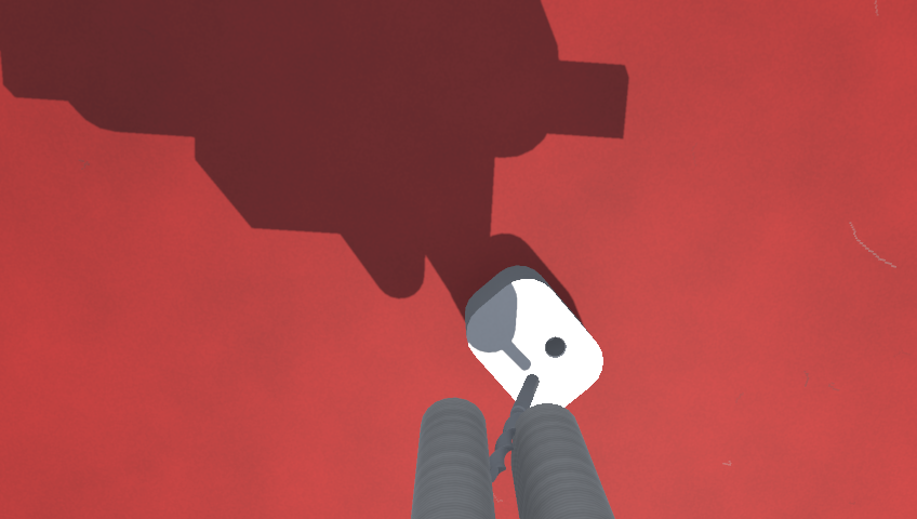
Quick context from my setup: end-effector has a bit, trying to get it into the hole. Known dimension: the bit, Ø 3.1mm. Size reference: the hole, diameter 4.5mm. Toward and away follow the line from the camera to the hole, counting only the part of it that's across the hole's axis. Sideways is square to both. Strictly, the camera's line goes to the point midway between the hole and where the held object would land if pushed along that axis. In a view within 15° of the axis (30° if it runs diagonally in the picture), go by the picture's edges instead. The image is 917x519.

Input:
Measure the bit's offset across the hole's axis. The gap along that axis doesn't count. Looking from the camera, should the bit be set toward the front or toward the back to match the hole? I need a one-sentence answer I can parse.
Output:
It should be set toward the front.
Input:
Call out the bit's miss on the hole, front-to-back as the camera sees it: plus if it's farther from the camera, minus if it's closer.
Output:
+3.4 mm
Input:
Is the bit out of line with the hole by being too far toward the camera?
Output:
No
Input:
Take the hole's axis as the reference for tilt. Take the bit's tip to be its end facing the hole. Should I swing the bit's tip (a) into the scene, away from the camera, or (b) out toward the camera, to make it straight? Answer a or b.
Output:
b
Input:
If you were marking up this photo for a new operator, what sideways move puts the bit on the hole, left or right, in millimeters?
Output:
Right, 7.7 mm
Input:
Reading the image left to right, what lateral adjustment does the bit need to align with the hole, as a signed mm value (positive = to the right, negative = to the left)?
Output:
+7.7 mm
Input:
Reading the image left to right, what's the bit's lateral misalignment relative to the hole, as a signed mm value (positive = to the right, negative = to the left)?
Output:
-7.7 mm
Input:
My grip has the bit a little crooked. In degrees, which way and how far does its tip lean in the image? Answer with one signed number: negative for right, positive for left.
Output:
-12°
